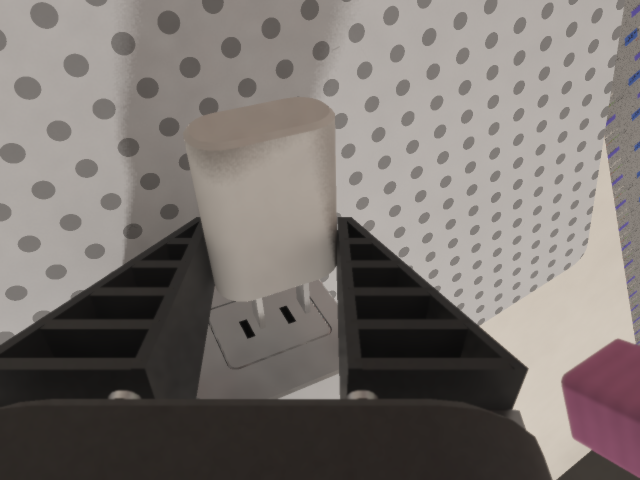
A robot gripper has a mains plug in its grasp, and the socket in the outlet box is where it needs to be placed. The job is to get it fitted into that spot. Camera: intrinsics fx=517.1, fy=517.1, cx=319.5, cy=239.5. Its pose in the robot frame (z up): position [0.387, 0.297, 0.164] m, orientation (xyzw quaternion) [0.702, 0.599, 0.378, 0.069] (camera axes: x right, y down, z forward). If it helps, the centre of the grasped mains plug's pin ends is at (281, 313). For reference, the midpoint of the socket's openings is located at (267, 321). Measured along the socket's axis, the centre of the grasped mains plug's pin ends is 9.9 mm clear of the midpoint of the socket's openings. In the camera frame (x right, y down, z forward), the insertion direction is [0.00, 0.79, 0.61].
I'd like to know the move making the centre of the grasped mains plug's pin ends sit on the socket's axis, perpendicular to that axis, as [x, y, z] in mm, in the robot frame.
[0.0, -1.5, -8.0]

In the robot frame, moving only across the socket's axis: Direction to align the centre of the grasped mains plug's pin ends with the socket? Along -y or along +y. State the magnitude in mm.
-y, 1.5 mm

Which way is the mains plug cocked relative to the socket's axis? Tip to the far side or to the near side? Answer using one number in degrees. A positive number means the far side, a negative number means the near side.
-0.5

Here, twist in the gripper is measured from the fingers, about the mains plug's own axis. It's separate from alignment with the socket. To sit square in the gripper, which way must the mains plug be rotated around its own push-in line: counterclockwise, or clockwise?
It must be rotated clockwise, by 23.9 degrees.

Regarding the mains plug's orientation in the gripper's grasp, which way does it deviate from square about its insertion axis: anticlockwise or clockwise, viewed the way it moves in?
Anticlockwise

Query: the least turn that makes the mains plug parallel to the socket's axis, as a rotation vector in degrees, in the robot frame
[0, 1, -2]

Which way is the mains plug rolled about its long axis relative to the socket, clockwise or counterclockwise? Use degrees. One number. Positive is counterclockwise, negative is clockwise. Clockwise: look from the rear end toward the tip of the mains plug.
-2.8

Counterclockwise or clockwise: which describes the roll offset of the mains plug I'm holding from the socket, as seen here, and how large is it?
Clockwise, 2.8°.

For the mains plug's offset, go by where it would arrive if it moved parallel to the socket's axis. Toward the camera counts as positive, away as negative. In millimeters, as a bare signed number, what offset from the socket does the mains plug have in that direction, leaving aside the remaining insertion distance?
7.0

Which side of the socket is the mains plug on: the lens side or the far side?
the lens side

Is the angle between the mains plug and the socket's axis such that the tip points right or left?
Right

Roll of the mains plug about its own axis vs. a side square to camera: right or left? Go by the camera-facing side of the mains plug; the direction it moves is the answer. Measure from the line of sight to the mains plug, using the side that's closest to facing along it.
Right

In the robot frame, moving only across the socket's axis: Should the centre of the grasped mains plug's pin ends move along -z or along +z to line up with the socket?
-z
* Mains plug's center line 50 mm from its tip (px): (263, 147)
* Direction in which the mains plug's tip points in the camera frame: [0.03, 0.79, 0.61]
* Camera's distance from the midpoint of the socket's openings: 15.4 cm
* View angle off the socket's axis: 43.4°
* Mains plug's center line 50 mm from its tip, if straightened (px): (272, 147)
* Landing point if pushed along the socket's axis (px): (283, 338)
